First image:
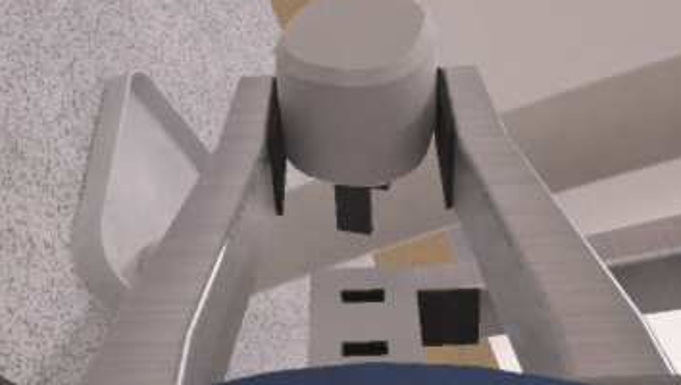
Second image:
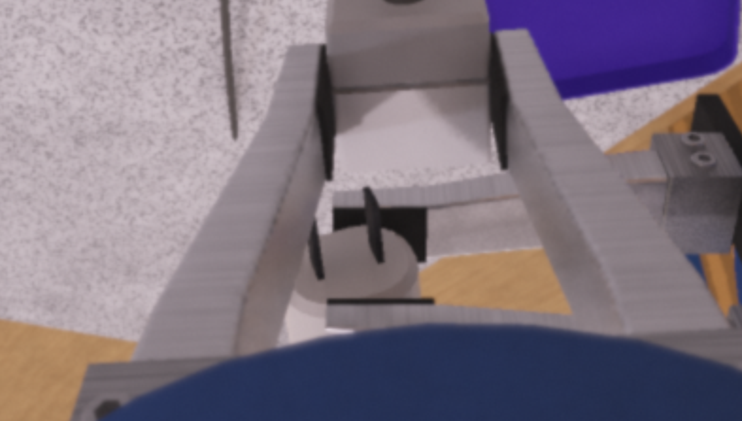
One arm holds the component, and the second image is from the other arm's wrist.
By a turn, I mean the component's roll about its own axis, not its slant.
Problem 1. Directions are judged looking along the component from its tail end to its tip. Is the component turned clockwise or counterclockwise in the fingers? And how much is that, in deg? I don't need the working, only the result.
clockwise, 17 deg
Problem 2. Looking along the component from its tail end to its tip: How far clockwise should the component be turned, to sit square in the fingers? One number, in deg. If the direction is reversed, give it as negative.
-17
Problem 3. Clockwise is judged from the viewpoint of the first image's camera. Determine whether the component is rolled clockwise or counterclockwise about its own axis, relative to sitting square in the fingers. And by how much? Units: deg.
clockwise, 17 deg
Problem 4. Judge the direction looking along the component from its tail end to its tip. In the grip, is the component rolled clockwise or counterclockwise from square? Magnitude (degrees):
clockwise, 17 deg
